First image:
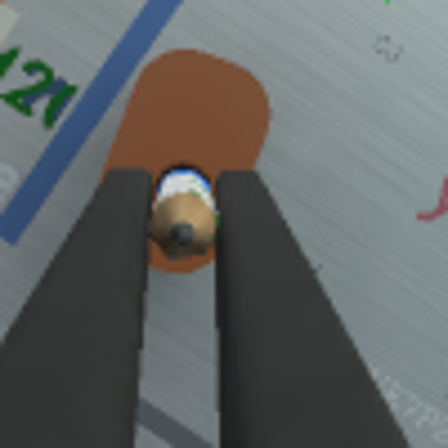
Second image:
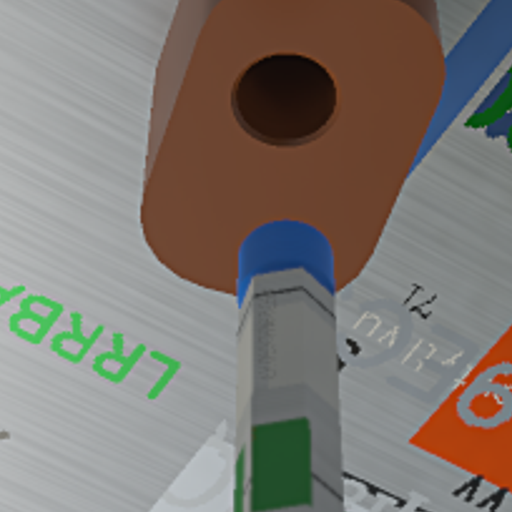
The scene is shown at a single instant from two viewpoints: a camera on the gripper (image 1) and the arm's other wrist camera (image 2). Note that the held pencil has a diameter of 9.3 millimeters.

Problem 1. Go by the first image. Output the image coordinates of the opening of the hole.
(182, 193)
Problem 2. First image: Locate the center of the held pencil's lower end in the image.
(183, 196)
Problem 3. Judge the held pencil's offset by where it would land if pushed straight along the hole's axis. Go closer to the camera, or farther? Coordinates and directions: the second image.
Closer.
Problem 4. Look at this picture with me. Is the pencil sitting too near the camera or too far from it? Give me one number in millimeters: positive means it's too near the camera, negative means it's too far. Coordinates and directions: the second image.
-1 mm
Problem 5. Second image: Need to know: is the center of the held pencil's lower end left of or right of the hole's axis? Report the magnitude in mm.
0 mm
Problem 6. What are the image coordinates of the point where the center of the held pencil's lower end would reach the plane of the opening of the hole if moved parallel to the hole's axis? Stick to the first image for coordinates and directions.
(183, 190)
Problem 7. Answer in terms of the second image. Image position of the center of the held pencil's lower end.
(285, 253)
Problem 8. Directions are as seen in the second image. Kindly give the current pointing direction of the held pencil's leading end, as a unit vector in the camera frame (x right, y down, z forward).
[-0.01, -0.55, 0.84]
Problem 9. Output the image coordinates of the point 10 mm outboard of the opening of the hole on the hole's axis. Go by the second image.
(286, 148)
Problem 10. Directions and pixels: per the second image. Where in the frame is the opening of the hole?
(286, 100)
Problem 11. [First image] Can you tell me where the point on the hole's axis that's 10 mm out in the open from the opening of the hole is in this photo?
(182, 195)
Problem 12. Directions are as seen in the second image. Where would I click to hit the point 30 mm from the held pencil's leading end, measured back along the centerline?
(288, 457)
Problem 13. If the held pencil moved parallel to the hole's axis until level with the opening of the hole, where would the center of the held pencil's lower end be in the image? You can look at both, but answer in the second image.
(284, 105)
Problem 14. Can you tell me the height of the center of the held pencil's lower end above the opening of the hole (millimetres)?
28 mm
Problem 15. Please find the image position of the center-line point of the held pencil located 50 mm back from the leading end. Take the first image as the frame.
(182, 215)
